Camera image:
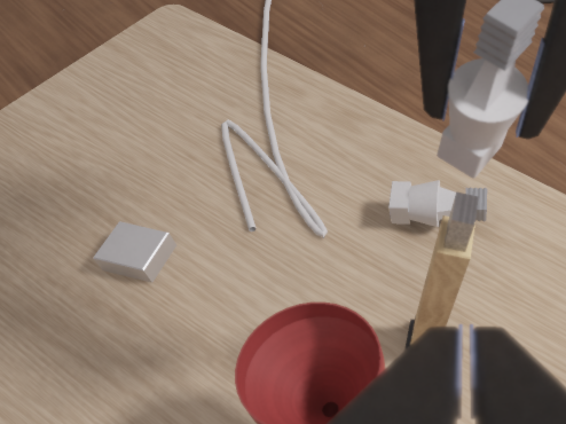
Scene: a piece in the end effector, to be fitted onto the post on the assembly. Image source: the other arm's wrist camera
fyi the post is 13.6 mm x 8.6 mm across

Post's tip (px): (465,208)
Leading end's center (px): (469,150)
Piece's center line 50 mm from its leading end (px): (512,20)
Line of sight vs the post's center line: 40.4°
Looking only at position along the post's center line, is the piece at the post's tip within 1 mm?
No
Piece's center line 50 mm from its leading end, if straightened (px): (507,17)
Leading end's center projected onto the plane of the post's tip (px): (453,208)
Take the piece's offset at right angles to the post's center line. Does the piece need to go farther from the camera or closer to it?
Farther from the camera, by 1.8 mm.
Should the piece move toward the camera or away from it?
away
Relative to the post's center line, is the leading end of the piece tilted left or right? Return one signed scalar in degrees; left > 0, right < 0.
+1.4
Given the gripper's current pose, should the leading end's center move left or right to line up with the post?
Right
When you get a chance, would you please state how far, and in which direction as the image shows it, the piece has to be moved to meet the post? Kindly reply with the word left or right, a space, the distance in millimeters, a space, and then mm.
right 4.3 mm
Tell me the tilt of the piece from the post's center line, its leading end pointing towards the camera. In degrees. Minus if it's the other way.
-0.5
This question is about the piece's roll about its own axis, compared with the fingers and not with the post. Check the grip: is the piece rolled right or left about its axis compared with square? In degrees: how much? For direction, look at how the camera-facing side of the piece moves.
Left, 23.5°
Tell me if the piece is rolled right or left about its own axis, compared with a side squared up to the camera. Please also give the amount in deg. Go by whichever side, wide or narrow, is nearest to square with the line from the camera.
Left, 17.0°
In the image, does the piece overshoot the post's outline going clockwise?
Yes.
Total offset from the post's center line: 4.7 mm
